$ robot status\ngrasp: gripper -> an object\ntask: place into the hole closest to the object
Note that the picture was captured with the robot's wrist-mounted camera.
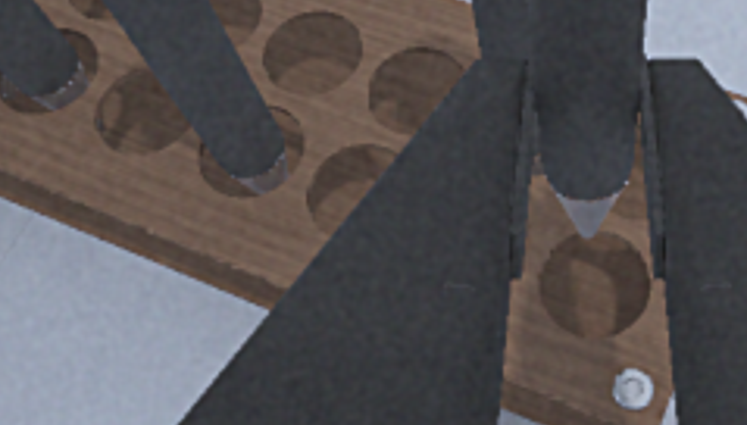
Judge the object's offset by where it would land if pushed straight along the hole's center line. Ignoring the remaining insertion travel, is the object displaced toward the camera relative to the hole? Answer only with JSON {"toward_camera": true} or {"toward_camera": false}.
{"toward_camera": false}
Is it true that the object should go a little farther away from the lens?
No
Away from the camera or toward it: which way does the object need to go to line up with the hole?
toward
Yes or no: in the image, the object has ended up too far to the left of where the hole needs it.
Yes
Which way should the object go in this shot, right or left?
It should go right.
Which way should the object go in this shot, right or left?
It should go right.
